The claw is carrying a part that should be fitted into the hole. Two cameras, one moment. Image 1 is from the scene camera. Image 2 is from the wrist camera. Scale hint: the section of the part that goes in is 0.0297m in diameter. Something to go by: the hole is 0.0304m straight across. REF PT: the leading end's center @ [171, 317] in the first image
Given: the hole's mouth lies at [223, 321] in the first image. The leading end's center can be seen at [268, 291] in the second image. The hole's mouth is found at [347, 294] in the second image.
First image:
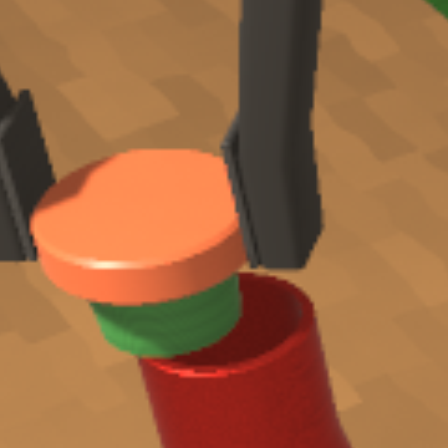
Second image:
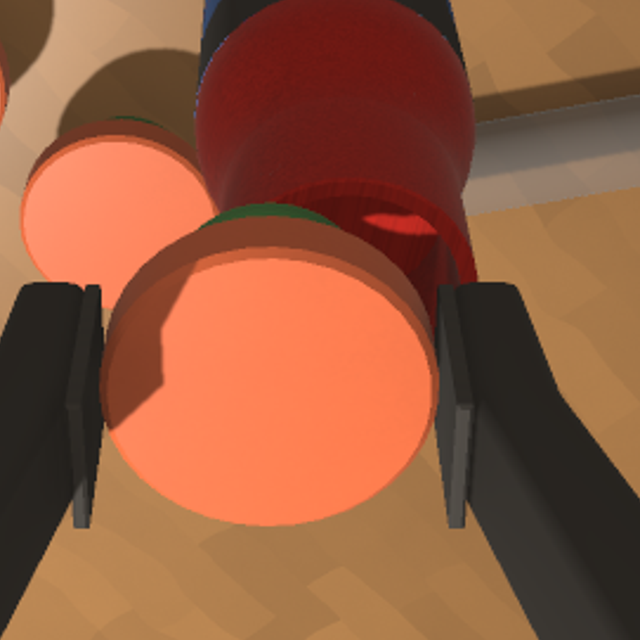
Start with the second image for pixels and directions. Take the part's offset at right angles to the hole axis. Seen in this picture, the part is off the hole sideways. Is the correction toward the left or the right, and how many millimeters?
Toward the right, 10.5 mm

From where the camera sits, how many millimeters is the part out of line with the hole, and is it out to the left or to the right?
10.5 mm, to the left

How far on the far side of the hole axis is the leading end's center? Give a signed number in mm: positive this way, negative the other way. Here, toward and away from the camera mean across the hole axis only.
-1.2
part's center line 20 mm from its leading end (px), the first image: [147, 225]
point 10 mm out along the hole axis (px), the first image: [211, 276]
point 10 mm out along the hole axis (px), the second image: [350, 336]
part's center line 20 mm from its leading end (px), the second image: [269, 377]
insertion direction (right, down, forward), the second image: [0.00, -0.52, 0.86]
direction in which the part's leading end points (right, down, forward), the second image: [0.00, -0.52, 0.86]
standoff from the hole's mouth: 0.2 mm
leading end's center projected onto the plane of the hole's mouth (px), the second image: [268, 290]
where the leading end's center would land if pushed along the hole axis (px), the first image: [171, 317]

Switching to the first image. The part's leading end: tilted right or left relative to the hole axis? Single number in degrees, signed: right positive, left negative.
0.0
